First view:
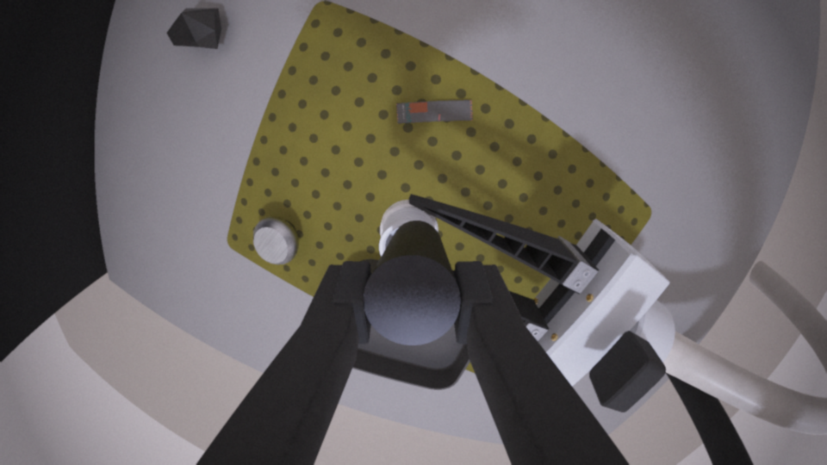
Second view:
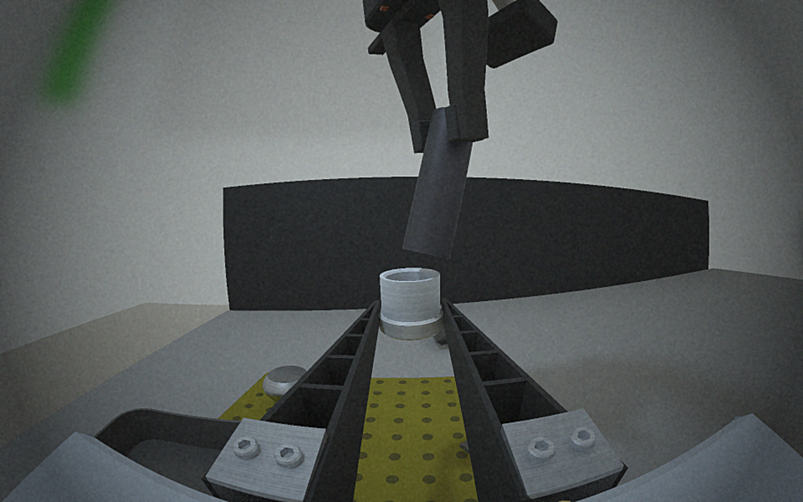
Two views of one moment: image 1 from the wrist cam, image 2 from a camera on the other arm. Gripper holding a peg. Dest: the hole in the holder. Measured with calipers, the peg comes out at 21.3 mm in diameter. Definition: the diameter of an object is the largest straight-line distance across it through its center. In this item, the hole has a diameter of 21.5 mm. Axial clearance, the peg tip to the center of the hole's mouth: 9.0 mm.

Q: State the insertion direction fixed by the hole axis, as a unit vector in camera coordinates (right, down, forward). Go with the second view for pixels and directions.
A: [0.04, 0.99, 0.15]
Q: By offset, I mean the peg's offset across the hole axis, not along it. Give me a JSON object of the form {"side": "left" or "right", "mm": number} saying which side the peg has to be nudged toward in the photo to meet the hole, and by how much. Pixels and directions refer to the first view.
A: {"side": "left", "mm": 4}
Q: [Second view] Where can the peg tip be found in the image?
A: (425, 254)
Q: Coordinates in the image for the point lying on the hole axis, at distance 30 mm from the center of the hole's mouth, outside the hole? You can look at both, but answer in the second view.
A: (407, 206)
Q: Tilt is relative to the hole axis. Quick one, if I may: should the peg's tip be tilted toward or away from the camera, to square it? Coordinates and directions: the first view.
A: Toward
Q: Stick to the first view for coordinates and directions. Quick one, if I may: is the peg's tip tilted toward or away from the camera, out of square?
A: Away
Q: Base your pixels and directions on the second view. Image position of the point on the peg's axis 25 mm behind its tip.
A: (437, 198)
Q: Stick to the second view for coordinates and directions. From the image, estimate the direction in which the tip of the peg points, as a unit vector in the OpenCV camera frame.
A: [-0.22, 0.98, 0.00]
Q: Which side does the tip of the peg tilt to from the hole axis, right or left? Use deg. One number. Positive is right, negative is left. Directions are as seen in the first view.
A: 1
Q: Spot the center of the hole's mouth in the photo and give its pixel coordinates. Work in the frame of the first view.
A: (408, 248)
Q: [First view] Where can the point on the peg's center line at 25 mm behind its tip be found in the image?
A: (415, 259)
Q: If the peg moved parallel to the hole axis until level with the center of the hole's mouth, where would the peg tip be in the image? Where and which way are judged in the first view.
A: (416, 236)
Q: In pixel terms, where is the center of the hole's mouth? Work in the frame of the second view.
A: (409, 274)
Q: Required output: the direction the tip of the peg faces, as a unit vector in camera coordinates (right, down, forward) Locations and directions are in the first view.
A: [0.03, -0.17, 0.98]
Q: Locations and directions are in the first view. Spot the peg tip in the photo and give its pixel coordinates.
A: (416, 245)
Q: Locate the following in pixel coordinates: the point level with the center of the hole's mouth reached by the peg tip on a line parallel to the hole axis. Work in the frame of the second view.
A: (426, 274)
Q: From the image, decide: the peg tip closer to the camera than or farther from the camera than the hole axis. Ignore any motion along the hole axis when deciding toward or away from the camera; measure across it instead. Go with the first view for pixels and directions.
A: Closer
